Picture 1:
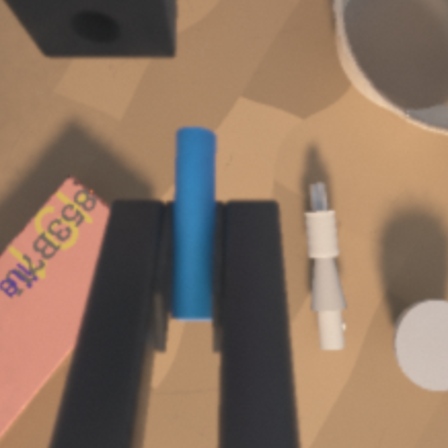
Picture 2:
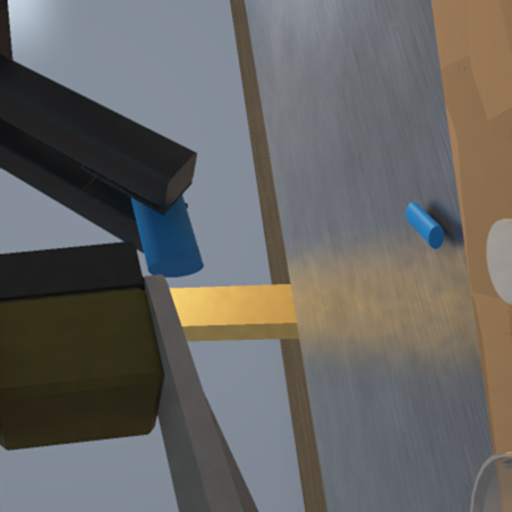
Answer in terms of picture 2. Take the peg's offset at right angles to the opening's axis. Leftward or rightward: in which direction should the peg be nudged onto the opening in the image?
Leftward
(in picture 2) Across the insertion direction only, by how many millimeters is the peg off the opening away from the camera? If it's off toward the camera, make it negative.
+16 mm
